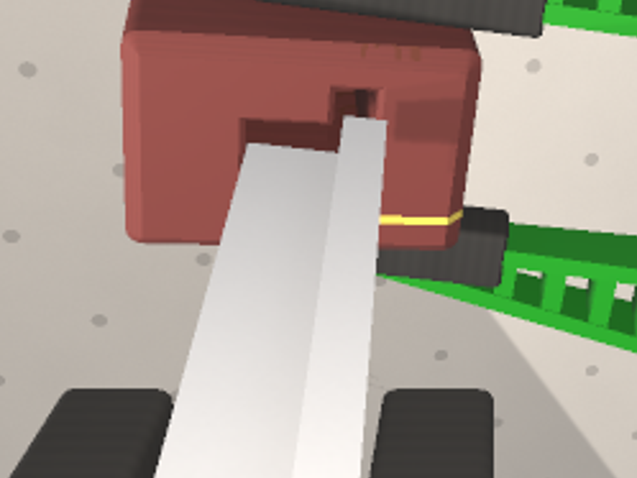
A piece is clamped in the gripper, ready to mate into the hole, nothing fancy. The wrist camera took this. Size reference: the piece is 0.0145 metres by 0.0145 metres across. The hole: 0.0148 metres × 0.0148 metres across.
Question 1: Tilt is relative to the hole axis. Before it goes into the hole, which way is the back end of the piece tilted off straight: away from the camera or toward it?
The back end is tilted 2° toward the camera.

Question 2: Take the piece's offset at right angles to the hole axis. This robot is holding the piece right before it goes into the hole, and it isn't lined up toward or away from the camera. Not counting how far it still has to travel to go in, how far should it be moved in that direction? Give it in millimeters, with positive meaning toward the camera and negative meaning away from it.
-2.0 mm

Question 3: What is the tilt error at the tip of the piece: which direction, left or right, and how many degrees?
Right, 7°
